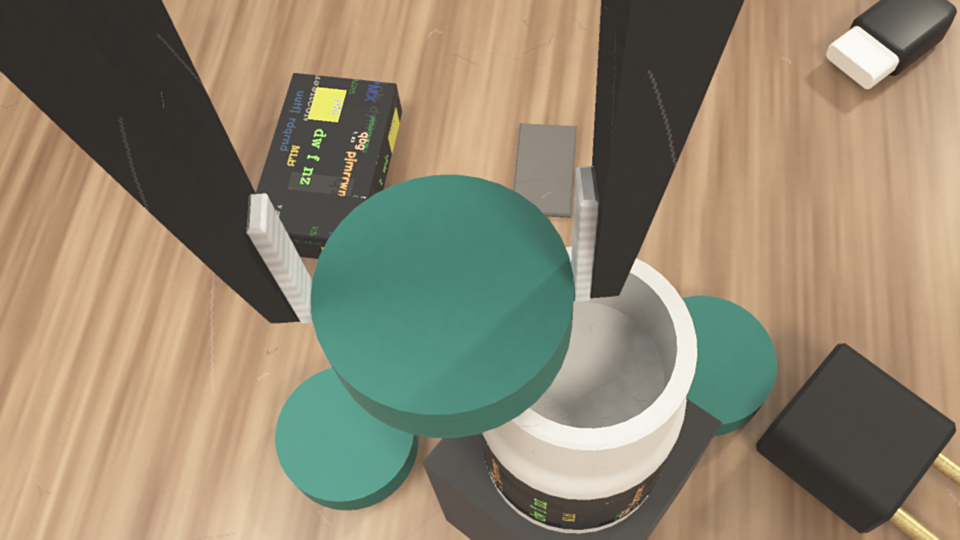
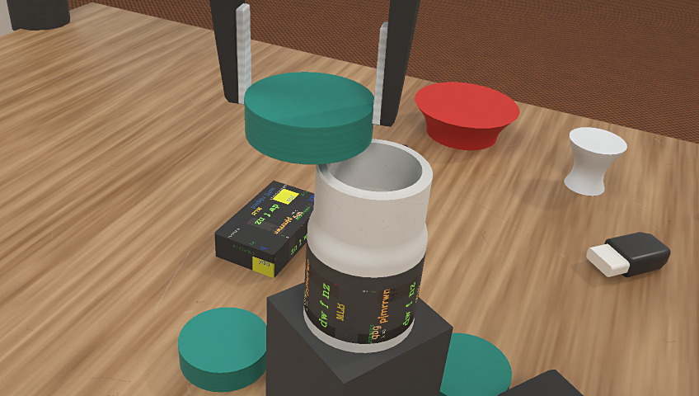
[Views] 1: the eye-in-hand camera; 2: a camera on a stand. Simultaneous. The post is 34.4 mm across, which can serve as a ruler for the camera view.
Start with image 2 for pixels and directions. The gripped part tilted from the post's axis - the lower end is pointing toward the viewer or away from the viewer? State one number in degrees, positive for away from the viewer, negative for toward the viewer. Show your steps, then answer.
If it were straight, the gripped part would be seen about 62° from end-on
It's seen about 62° from end-on
Its tail end leans 62 - 62 = 0°
Final answer: 0

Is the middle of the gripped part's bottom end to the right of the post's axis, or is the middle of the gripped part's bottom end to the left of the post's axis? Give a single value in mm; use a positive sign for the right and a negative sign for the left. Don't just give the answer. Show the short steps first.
Lower end at (309, 133), post at (374, 165)
Gap along the axis ≈ 5.3 mm
Pushed straight on, it lands at (308, 148)
Its miss has a component of 67.3 px to the left
Scale that way ≈ 3.36 px/mm
Offset = 67.3 / 3.36 = 20.0 mm
Final answer: -20.0

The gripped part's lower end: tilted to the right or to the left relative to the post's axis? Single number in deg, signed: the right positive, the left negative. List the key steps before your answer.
Lower end at (309, 133)
10 mm back along its center line: (310, 102)
If it were straight, that would be at (310, 102)
The difference has a component of 0.5 px to the left
At about 3.46 px/mm, that's 0.5 / 3.46 = 0.1 mm
Its tail end leans asin(0.1 / 10) = 1° that way, so its lower end points to the right
Final answer: 1

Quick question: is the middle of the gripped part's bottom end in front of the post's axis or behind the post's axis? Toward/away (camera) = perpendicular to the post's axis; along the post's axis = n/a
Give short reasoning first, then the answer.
Image 2: lower end at (309, 133), post at (374, 165)
Image 1: lower end at (449, 319), post at (586, 341)
Let g be the gap along the axis, d the offset away from image 2's camera, and s the offset to the right in image 2
s ≈ -20.0 mm
In image 2 it looks 7.6 mm out along the axis: 0.86 g + 0.5 d + 0.03 s = 7.6
In image 1 it looks 0.4 mm out along the axis: 0.37 g + 0.85 d + 0.38 s = 0.4
Solving: g = 5.4 mm, d = 7.0 mm
Final answer: Behind

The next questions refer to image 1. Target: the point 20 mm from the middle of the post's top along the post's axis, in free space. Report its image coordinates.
(593, 286)

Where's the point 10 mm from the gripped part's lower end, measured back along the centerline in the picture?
(442, 291)

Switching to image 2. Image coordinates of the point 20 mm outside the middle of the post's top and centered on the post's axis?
(381, 103)

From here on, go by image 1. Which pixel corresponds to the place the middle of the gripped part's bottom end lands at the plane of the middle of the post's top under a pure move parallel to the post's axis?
(451, 332)

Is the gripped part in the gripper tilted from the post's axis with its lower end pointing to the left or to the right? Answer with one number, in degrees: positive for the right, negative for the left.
1
